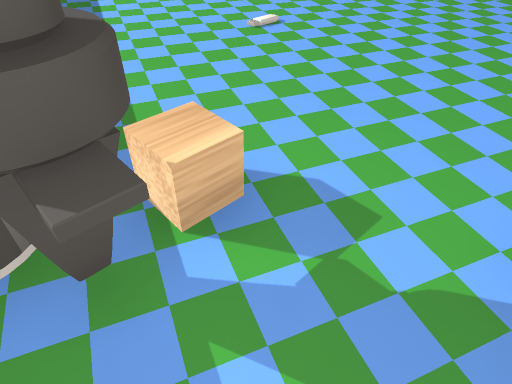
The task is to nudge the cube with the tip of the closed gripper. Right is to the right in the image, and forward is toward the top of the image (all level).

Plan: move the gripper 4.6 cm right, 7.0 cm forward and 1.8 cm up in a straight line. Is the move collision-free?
No
